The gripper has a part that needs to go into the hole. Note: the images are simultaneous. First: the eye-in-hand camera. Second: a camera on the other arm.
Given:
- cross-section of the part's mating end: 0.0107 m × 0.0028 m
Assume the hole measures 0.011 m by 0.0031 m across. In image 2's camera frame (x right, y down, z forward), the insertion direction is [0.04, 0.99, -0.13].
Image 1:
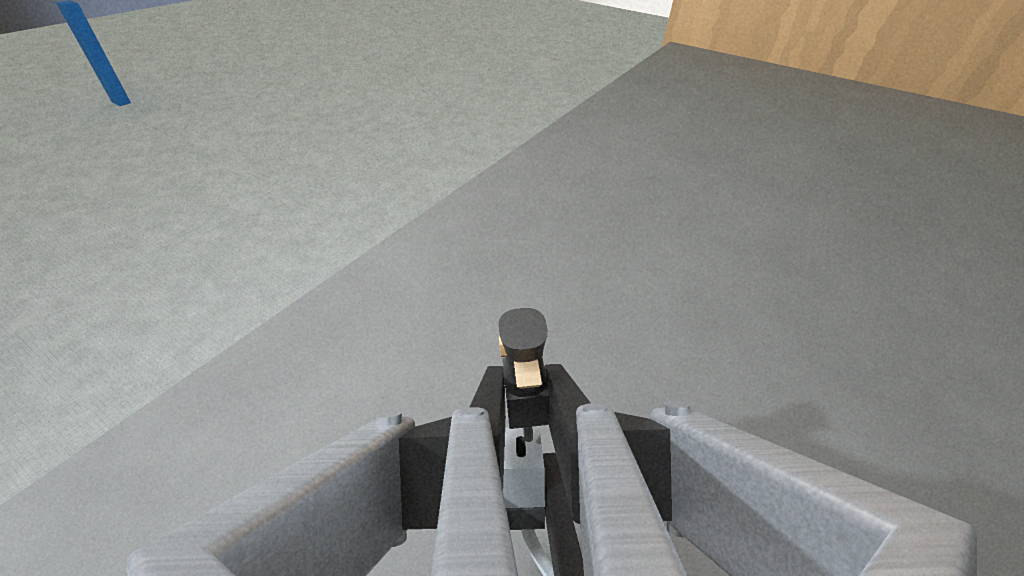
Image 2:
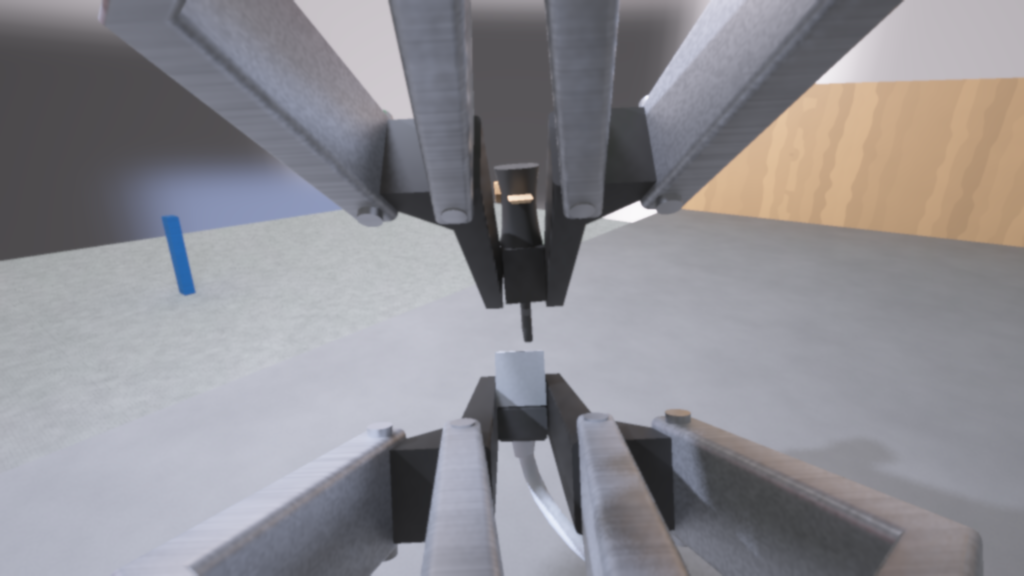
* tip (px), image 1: (527,427)
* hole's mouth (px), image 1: (520,446)
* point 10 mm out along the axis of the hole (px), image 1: (520,419)
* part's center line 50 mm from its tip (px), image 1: (522,328)
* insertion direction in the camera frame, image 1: [0.03, 0.95, 0.30]
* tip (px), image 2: (527,335)
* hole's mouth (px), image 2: (520,351)
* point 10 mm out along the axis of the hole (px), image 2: (518,317)
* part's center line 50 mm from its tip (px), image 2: (516,167)
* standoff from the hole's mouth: 4.7 mm
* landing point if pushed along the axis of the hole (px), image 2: (527,350)
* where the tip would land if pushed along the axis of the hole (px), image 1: (527,440)

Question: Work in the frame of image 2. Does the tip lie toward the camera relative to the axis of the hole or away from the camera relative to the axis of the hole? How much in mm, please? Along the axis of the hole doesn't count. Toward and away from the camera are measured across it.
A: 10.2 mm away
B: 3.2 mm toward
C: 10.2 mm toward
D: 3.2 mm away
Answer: D

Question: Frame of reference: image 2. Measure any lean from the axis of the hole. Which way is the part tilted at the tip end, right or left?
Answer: Right

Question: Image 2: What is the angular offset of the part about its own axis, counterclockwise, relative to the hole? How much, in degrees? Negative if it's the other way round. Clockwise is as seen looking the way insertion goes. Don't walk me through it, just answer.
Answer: 4

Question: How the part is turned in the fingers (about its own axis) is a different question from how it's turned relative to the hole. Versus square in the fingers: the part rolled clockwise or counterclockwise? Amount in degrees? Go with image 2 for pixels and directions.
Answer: counterclockwise, 4°

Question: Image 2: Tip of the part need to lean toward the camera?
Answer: Yes

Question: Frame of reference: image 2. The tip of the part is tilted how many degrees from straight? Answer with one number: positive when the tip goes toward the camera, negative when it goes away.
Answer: -27°

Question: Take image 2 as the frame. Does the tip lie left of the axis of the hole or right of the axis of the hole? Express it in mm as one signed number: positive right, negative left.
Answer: 2.3

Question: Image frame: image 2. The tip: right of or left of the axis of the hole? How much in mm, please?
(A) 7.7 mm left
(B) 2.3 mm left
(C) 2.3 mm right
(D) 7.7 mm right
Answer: C
